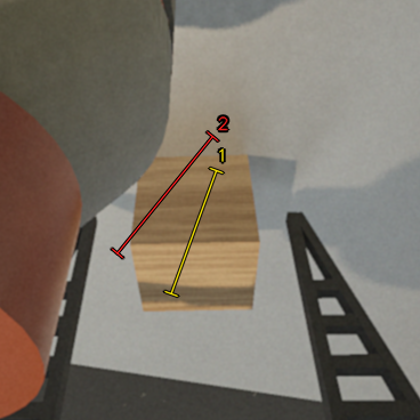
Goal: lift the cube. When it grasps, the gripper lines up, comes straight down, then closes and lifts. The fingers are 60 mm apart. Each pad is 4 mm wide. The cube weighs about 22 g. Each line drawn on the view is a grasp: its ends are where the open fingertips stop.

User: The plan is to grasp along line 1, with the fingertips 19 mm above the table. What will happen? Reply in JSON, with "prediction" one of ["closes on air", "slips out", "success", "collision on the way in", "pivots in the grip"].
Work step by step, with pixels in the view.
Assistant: Open fingertips: (171, 293) and (216, 170)
Way in: clear.
The fingers overlap it by 14 mm from their tips.
Width at the pads: 34 mm
Once gripped, the pads press on it about 15° from head-on.
Weight: about 22 g
Center of mass: (195, 232), 2 mm horizontally from the middle of where it's gripped
The pads can hold that.
Answer: {"prediction": "success"}
